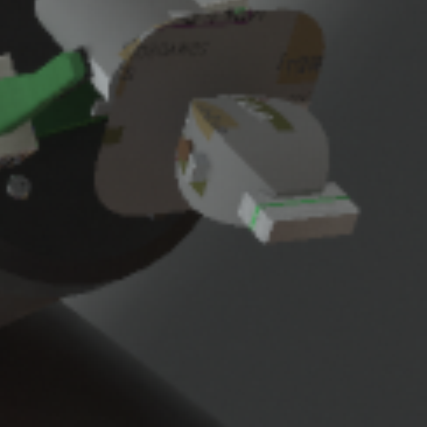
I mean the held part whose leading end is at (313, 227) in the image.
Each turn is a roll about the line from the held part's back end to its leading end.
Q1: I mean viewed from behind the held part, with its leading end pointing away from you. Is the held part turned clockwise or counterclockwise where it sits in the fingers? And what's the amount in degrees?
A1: 12° counterclockwise

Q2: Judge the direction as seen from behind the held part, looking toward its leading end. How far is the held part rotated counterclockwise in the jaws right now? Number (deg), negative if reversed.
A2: 12
